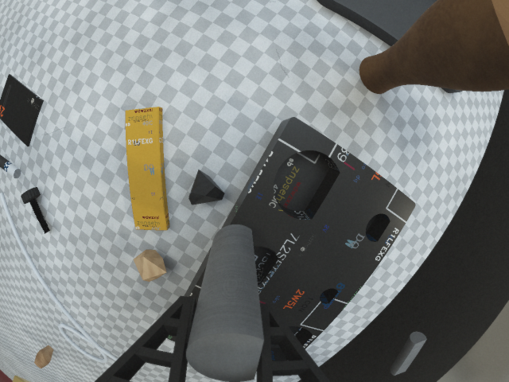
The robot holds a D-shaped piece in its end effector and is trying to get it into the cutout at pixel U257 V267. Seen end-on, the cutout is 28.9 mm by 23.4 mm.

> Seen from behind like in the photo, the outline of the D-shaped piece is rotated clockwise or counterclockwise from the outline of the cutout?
counterclockwise
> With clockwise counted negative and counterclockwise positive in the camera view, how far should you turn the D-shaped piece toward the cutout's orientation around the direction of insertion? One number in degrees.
-23°
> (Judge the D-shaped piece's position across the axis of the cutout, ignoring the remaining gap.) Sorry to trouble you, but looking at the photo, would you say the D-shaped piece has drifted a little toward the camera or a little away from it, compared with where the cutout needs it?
toward
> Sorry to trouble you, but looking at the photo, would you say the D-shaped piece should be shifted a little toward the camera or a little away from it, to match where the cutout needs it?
away
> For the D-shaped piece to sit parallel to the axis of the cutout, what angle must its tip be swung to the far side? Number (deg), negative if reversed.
0
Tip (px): [236, 246]
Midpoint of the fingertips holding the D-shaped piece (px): [226, 307]
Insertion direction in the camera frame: [-0.05, -0.21, 0.98]
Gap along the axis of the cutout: 12.4 mm
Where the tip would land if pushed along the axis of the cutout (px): [236, 236]
